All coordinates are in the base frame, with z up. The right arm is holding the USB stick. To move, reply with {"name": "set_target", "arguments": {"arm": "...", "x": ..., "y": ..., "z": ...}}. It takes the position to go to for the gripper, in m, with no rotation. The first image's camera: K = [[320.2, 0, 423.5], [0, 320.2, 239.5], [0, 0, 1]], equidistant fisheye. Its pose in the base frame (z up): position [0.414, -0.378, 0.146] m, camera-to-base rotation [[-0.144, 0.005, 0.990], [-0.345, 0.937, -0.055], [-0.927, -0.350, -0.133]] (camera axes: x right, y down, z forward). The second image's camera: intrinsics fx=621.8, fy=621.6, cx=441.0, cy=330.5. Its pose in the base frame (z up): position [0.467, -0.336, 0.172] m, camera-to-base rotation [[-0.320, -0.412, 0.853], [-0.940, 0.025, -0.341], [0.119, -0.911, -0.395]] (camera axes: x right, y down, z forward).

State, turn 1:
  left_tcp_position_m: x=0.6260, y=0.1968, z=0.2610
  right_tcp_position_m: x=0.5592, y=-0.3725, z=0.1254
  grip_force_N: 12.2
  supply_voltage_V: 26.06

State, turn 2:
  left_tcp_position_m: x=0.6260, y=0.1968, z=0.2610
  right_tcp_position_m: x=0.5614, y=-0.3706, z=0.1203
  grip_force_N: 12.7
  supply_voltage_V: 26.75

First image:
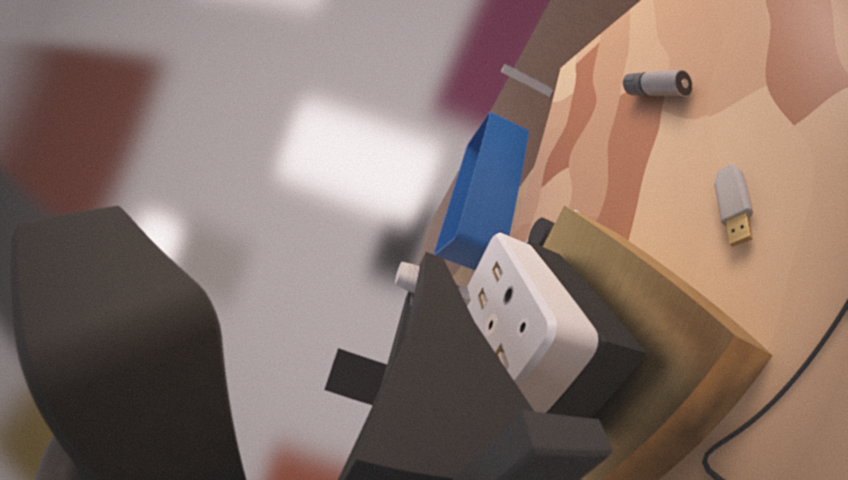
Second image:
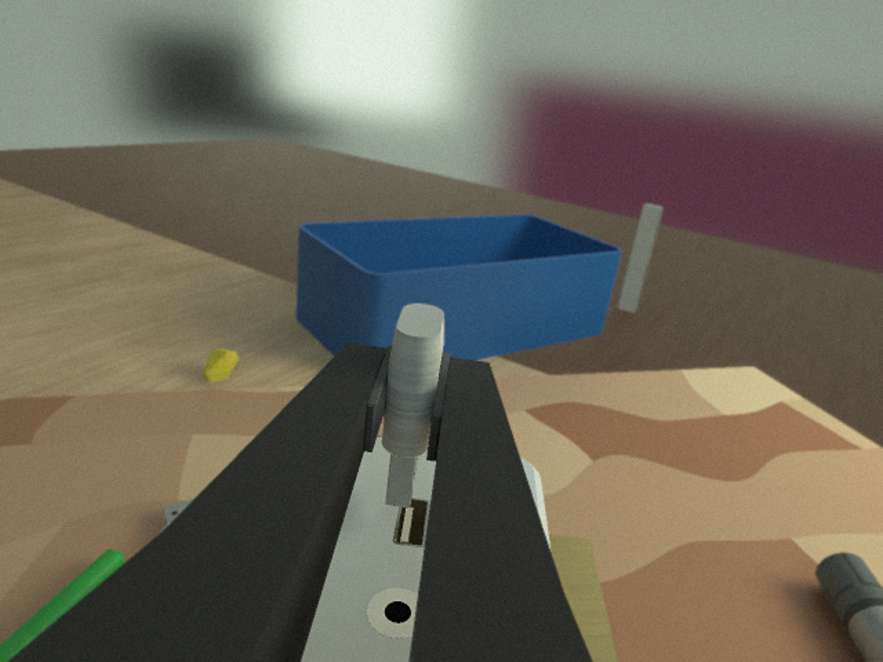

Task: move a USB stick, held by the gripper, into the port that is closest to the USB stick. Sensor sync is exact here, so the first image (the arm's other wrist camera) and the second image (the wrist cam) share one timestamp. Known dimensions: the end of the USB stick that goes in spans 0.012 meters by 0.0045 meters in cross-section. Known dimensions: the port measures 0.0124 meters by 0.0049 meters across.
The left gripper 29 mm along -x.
{"name": "set_target", "arguments": {"arm": "left", "x": 0.5970, "y": 0.1968, "z": 0.2610}}

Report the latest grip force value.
12.7 N
